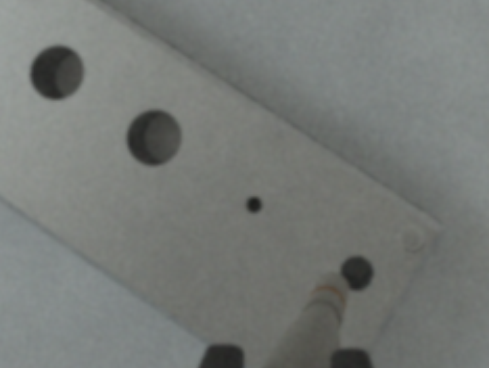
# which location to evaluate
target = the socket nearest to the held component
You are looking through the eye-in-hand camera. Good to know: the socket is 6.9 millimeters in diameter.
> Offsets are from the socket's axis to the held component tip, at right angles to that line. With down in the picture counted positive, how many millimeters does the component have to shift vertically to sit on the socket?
2 mm

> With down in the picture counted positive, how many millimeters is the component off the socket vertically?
-2 mm

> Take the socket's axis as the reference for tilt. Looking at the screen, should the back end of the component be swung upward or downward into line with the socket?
upward
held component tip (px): (331, 289)
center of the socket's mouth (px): (356, 273)
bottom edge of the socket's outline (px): (356, 291)
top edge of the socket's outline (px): (356, 256)
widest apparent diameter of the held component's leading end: 37 px
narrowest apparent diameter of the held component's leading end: 35 px
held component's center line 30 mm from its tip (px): (313, 342)

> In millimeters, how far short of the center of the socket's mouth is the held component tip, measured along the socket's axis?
Unclear when looking along the axis: probably 15 to 34 mm. A look from the side would help.
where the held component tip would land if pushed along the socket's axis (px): (334, 262)
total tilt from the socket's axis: 4.4°
